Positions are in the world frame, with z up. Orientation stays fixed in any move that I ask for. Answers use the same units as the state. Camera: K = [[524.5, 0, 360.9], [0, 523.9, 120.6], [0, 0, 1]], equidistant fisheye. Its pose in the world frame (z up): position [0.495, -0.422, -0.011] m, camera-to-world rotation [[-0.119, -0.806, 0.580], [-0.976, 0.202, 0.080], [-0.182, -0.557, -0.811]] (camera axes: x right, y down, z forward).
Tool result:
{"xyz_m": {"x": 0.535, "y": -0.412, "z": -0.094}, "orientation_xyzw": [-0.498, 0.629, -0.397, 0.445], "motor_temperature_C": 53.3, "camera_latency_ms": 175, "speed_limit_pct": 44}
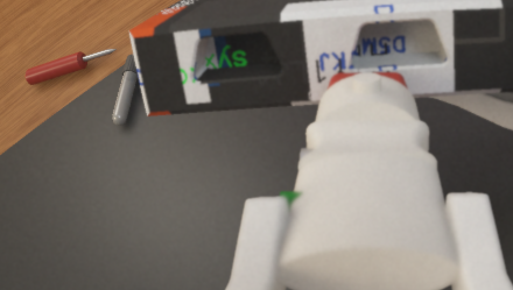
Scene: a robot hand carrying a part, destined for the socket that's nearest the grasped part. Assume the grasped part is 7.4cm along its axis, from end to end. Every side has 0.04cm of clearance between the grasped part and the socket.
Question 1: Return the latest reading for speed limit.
44%

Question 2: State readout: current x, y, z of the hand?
{"x": 0.535, "y": -0.412, "z": -0.094}

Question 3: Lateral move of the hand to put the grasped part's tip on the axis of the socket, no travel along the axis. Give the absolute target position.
{"x": 0.540, "y": -0.423, "z": -0.085}
